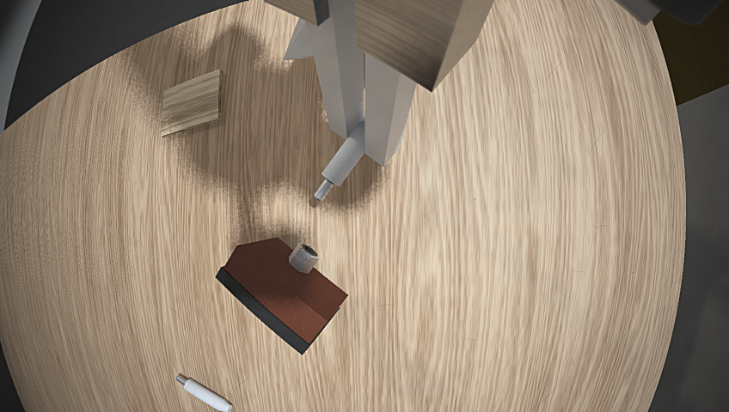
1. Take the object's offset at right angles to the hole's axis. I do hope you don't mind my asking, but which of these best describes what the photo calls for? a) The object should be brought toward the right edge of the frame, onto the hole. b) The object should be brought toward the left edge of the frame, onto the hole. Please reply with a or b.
a

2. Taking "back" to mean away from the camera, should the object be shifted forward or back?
forward

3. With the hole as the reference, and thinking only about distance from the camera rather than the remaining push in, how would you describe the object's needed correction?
Closer to the camera

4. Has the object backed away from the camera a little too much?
Yes
